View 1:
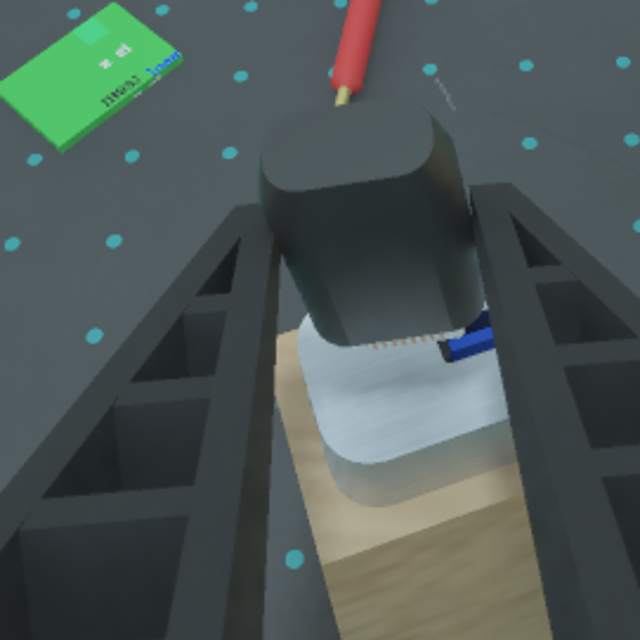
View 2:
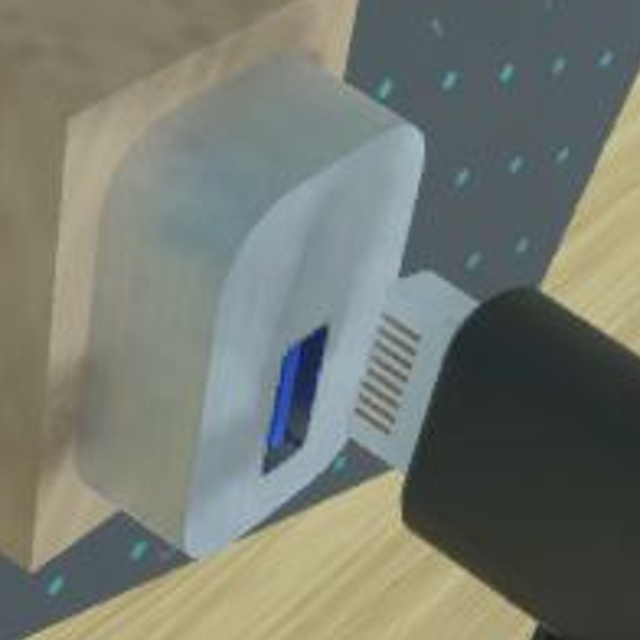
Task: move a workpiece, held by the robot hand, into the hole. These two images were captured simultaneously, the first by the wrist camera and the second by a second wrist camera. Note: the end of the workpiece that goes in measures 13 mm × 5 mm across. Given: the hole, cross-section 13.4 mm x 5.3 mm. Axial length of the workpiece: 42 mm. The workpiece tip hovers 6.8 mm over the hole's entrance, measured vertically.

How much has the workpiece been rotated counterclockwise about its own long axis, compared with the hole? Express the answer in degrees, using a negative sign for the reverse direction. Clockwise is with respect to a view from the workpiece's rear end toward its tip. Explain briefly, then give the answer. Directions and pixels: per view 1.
Across its tip, its midline runs from (353, 333) to (463, 316)
Matched to the hole, that would run from (355, 345) to (460, 304)
So it's rolled about 13° clockwise
=> -13

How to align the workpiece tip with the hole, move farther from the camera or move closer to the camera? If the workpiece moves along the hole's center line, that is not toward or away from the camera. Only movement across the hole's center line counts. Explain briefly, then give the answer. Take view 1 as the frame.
View 1: tip at (408, 325), hole at (490, 328)
View 2: tip at (387, 352), hole at (294, 401)
Let g be the gap along the axis, d the offset away from view 1's camera, and s the offset to the right in view 1
s ≈ -9.7 mm
In view 1 it looks 1.2 mm out along the axis: 0.53 g + 0.85 d + 0.04 s = 1.2
In view 2 it looks 3.5 mm out along the axis: 0.93 g + 0.31 d + 0.22 s = 3.5
Solving: g = 6.9 mm, d = -2.4 mm
=> Farther

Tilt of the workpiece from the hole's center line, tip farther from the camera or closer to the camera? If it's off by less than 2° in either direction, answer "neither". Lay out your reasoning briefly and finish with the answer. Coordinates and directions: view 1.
If it were straight, the workpiece would be seen about 32° from end-on
It's seen about 24° from end-on
Its rear end leans 32 - 24 = 8° closer to the camera, so its tip points farther from the camera
=> Farther

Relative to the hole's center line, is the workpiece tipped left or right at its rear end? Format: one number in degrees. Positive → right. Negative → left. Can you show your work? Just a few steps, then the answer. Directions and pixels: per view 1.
Tip at (408, 325)
30 mm back along its center line: (367, 203)
If it were straight, that would be at (383, 164)
The difference has a component of 19.5 px left
At about 9.7 px/mm, that's 19.5 / 9.7 = 2.0 mm
Its rear end leans asin(2.0 / 30) = 4° that way, so its tip points right
=> -4
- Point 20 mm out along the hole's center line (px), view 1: (481, 230)
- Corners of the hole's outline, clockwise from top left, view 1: (431, 327), (534, 293), (550, 329), (445, 365)
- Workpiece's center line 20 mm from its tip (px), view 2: (599, 497)
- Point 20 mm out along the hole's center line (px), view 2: (507, 542)
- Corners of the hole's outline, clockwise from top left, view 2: (284, 352), (329, 319), (303, 446), (260, 479)
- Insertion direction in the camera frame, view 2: [-0.83, -0.54, 0.17]
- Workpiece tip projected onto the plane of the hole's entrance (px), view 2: (311, 303)
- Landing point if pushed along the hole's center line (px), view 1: (413, 356)

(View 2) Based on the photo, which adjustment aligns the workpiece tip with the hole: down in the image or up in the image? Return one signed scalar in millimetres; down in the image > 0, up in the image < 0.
6.7

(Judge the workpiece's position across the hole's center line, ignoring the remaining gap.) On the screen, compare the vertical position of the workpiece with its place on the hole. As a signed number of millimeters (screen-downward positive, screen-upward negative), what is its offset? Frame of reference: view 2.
-6.7 mm
